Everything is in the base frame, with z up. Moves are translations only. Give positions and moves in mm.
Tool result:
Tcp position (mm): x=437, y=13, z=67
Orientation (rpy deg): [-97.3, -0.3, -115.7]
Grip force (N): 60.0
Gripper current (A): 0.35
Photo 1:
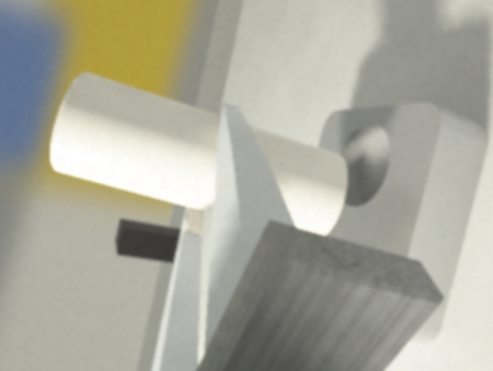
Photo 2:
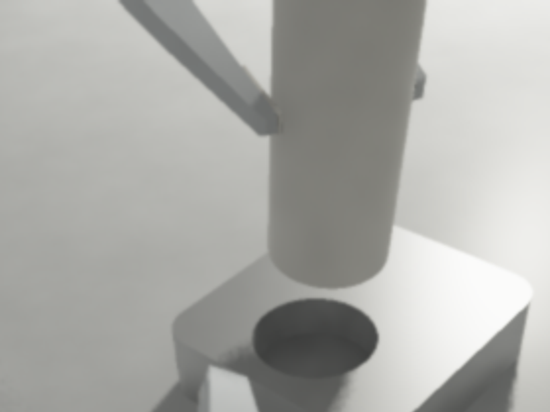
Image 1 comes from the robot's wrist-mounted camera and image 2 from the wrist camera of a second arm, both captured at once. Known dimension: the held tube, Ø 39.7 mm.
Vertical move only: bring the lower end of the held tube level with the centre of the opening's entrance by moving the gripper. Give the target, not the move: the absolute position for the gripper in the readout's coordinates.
x=437, y=13, z=46

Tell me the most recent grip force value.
60.0 N
